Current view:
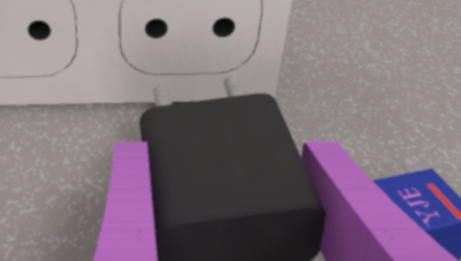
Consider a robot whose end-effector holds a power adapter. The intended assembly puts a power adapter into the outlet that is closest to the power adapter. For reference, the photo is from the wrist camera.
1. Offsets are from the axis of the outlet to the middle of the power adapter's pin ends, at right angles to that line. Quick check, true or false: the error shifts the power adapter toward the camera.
False
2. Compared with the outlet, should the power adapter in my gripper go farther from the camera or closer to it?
It should go closer to the camera.
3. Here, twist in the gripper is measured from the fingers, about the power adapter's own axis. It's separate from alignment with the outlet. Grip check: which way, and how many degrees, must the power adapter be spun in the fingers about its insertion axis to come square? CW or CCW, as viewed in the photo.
CW 6°
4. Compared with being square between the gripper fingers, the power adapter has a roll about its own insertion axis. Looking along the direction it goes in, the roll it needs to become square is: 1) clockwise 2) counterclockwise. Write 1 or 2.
1
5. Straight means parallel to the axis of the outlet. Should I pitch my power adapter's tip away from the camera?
Yes.
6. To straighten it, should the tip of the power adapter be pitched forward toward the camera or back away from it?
The tip should be pitched back away from the camera.
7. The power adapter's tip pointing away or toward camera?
toward
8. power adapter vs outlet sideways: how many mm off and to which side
1.8 mm, left
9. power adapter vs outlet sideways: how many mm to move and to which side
1.8 mm, right
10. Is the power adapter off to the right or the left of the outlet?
It's off to the left.
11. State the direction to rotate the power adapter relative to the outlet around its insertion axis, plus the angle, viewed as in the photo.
clockwise, 6°
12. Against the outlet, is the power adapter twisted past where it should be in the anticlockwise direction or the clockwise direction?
anticlockwise
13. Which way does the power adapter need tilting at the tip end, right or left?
Right
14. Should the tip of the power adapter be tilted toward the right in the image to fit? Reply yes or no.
yes
